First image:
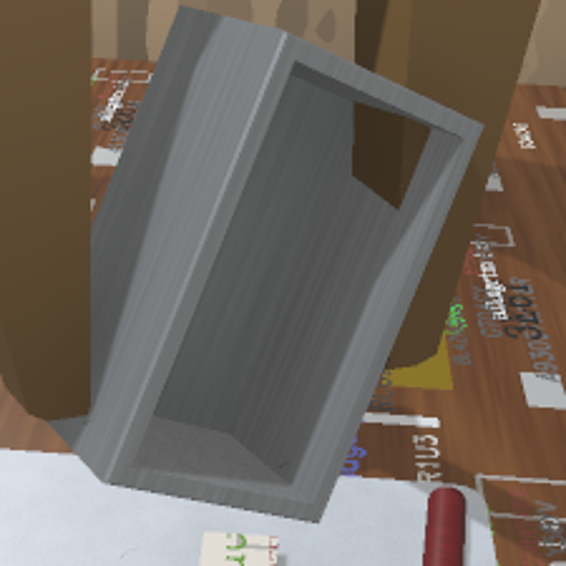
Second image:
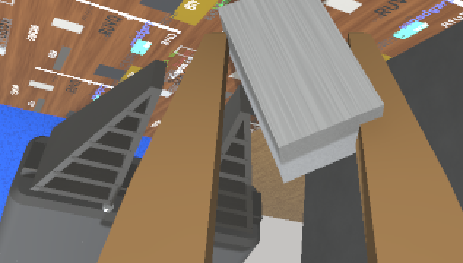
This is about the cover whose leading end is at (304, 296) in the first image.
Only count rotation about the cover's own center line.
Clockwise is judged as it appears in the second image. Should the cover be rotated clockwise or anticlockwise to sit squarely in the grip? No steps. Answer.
clockwise
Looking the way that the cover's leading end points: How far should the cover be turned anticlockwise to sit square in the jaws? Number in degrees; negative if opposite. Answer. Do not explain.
-22
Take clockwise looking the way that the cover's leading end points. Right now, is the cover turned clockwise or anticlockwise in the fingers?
anticlockwise
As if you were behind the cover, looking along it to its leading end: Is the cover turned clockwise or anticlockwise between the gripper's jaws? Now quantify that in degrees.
22° anticlockwise
